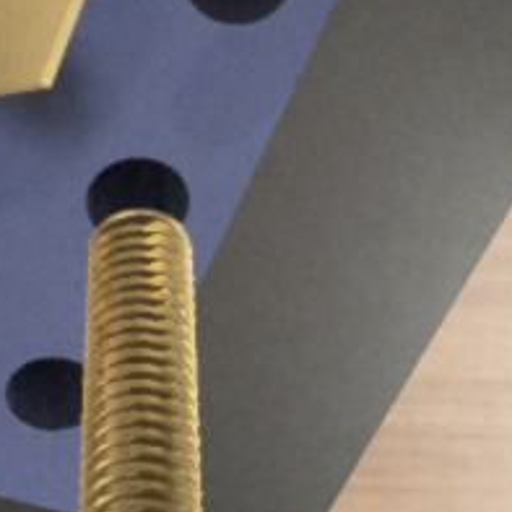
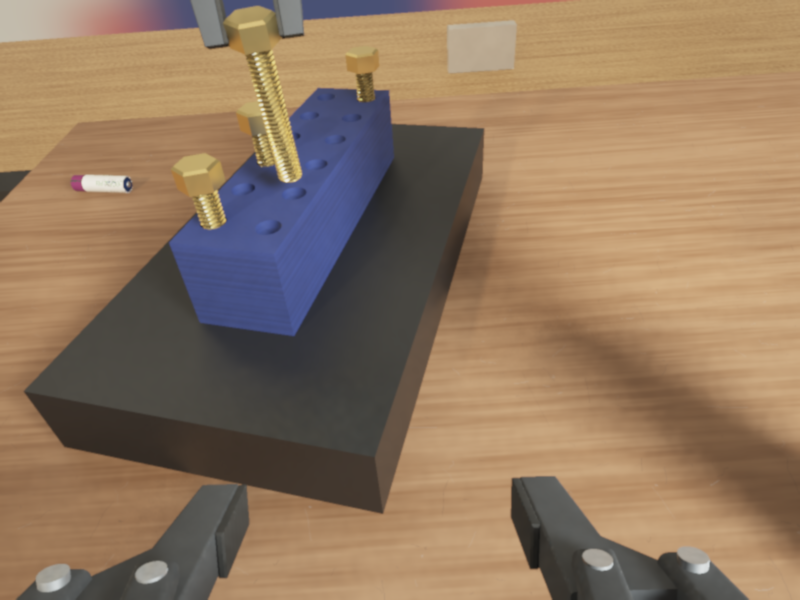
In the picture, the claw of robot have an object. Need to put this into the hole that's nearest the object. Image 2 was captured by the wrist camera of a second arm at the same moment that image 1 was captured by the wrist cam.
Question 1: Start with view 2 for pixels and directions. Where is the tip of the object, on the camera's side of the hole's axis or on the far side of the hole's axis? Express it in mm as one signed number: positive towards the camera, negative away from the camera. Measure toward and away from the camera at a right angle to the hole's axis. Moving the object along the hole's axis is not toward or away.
0
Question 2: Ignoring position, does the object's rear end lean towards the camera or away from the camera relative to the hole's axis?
Towards
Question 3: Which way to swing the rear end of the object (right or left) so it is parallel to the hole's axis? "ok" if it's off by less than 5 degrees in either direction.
ok
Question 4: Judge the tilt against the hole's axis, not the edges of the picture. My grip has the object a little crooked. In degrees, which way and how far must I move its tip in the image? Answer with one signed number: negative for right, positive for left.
3°
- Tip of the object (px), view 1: [140, 244]
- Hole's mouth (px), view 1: [137, 202]
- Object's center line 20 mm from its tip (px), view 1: [140, 367]
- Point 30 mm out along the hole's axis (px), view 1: [146, 355]
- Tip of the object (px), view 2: [290, 176]
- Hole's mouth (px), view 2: [294, 193]
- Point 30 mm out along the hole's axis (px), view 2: [282, 138]
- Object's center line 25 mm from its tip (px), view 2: [279, 131]
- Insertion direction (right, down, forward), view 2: [0.06, 0.76, 0.65]
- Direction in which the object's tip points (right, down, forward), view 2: [0.08, 0.68, 0.73]
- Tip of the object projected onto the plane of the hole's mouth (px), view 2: [294, 193]
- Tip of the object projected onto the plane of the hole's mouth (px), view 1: [137, 200]
